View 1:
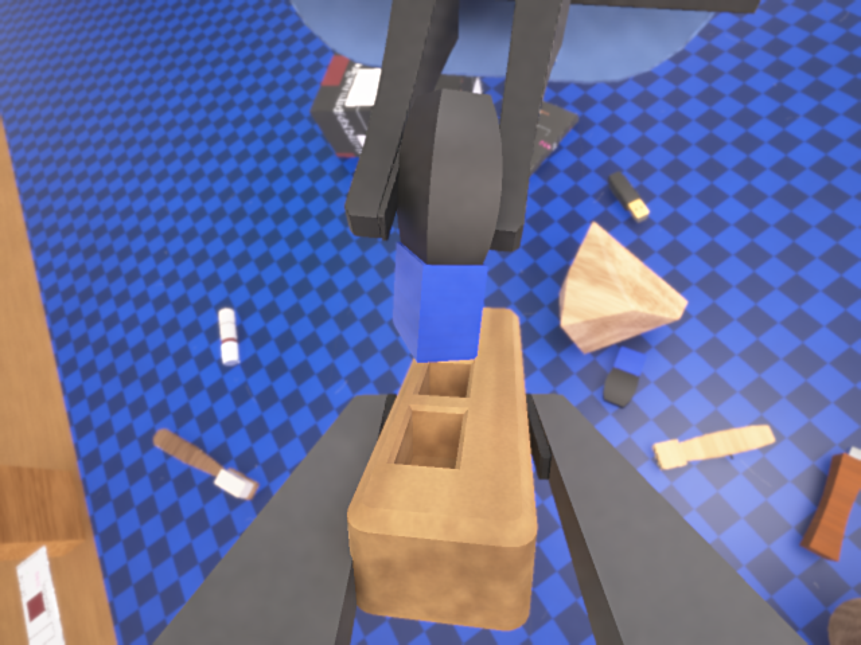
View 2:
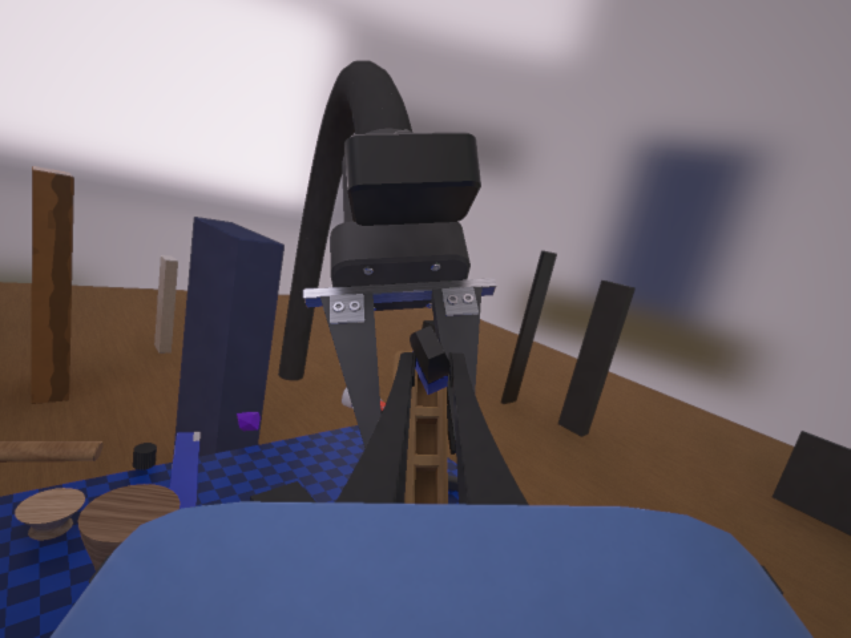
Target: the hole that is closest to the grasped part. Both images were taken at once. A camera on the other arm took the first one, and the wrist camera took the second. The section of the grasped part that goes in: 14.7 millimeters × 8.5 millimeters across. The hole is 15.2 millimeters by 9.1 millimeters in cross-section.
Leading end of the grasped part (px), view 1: [431, 341]
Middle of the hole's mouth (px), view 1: [431, 433]
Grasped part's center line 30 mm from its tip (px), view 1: [448, 121]
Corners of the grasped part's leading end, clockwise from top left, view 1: [394, 325], [442, 323], [474, 359], [417, 363]
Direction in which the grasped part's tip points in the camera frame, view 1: [-0.08, 0.94, 0.33]
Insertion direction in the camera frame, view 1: [0.00, 0.94, 0.34]
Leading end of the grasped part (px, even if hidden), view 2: [430, 375]
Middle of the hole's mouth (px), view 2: [427, 389]
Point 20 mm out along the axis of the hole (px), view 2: [430, 372]
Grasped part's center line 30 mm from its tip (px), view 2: [429, 345]
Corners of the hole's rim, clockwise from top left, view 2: [417, 372], [437, 373], [437, 406], [416, 405]
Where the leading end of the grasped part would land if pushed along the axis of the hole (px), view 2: [427, 388]
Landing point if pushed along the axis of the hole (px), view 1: [431, 433]
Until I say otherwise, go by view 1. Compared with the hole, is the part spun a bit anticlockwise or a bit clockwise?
anticlockwise
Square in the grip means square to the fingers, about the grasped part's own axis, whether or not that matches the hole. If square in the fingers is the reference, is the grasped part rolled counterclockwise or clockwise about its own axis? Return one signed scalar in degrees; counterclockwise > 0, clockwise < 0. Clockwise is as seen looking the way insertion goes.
25
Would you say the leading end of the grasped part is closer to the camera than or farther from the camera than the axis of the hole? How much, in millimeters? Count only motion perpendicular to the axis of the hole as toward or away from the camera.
0 mm
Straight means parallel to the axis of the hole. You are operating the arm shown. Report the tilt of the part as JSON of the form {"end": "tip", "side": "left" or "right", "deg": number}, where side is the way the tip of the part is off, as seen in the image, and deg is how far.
{"end": "tip", "side": "left", "deg": 4}
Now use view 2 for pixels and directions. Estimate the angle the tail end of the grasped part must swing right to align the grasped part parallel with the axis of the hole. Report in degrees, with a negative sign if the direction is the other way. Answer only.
4
